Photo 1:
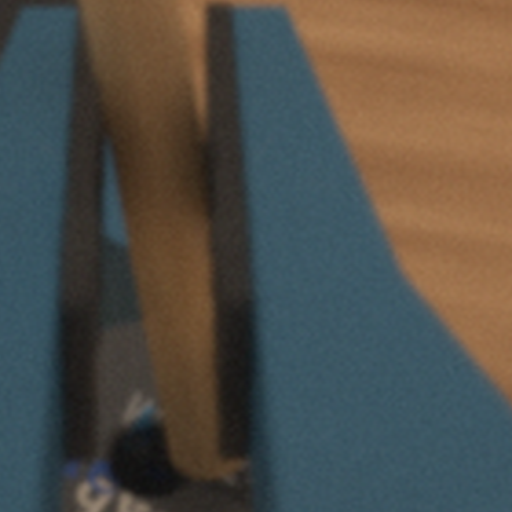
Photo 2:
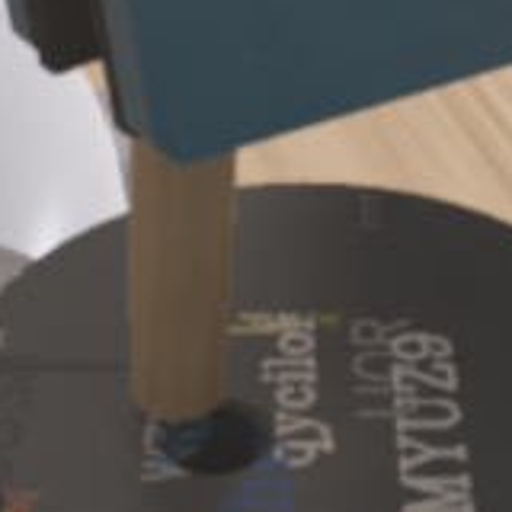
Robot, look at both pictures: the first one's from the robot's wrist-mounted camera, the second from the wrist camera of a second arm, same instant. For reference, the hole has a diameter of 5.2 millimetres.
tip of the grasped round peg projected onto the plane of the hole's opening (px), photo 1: (211,454)
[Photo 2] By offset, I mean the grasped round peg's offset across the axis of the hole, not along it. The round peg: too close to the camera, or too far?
Too far
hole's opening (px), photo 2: (215,435)
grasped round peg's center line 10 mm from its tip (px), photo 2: (181,241)
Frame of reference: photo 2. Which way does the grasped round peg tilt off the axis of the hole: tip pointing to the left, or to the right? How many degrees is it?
left, 3°
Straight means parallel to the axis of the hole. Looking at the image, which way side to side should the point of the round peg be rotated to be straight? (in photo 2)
Right
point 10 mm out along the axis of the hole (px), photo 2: (208,267)
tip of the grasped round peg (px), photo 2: (178,393)
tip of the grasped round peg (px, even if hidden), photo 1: (211,450)
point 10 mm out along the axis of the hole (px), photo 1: (150,341)
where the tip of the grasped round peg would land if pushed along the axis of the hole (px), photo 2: (178,399)
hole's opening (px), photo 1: (152,456)
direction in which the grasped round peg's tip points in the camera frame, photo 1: [0.13, 0.84, 0.53]
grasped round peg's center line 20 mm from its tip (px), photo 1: (167,208)
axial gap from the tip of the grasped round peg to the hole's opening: 0.0 cm
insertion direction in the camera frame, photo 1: [0.00, 0.84, 0.54]
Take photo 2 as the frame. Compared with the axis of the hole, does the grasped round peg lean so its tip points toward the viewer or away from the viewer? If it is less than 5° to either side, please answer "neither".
away
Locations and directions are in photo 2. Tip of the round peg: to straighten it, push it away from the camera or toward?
Toward
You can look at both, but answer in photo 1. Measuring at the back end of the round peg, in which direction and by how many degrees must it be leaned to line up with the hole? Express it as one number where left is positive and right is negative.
-7°
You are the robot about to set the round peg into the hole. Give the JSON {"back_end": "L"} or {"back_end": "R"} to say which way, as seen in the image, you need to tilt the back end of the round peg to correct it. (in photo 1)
{"back_end": "R"}
